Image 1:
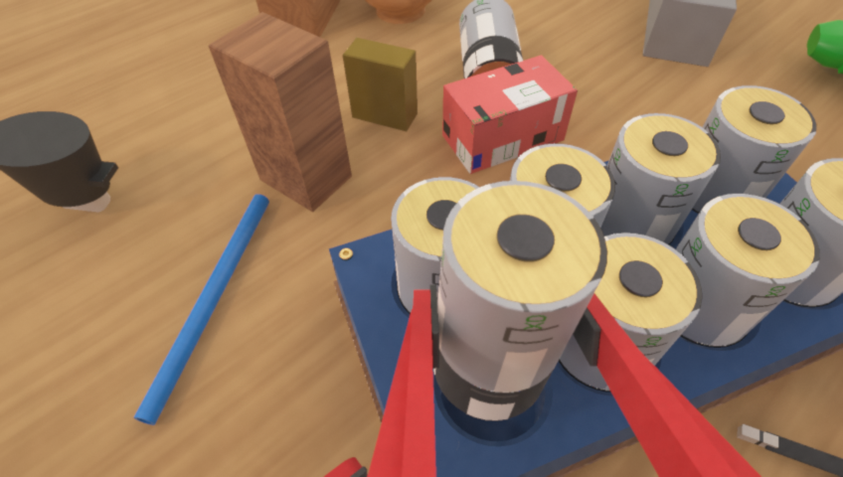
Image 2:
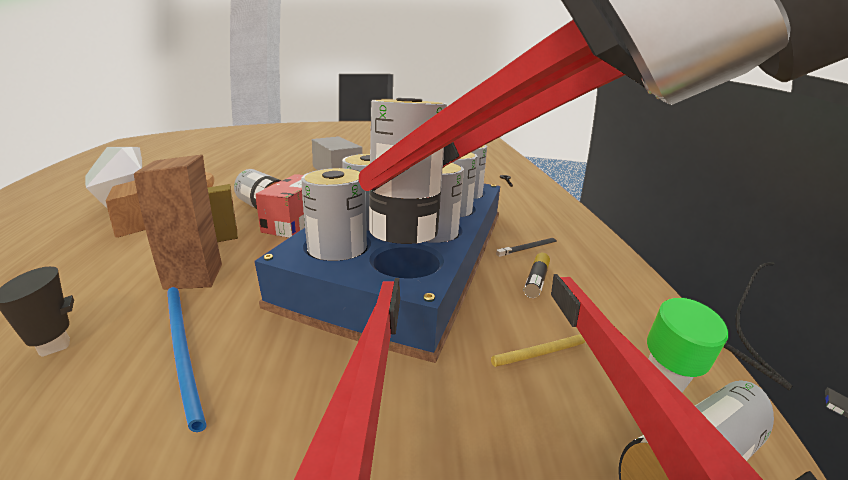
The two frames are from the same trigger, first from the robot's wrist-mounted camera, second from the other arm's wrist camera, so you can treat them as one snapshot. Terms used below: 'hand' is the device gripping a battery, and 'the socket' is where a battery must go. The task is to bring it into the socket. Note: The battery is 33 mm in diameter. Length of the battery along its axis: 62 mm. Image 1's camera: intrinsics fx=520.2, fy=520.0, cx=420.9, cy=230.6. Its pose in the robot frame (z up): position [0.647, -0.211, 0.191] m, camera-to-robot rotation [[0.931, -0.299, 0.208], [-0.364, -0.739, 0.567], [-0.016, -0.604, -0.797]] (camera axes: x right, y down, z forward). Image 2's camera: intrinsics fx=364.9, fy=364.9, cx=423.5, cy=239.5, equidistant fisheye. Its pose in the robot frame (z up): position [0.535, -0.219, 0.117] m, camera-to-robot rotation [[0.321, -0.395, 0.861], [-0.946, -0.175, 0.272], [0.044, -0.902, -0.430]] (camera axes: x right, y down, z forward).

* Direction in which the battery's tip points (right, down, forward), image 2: [-0.05, 0.91, 0.40]
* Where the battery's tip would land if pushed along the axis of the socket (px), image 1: (484, 384)
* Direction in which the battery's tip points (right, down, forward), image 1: [-0.01, 0.61, 0.79]
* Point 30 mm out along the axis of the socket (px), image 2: (408, 202)
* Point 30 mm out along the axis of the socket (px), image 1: (503, 344)
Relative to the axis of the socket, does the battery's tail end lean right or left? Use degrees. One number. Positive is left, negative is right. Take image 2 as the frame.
-1
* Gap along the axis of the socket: 16.6 mm
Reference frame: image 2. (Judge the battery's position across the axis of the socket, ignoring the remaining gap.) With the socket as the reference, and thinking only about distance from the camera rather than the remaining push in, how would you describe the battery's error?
Closer to the camera than the target
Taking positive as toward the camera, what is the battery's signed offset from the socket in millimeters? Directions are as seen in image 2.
+1.9 mm
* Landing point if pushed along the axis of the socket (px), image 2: (403, 260)
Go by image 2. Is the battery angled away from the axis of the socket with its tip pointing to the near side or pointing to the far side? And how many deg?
Near side, 2°
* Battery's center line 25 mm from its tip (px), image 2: (405, 179)
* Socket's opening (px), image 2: (406, 258)
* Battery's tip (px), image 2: (403, 230)
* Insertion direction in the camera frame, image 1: [0.02, 0.60, 0.80]
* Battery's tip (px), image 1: (489, 363)
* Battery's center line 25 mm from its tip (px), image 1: (500, 323)
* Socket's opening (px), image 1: (492, 384)
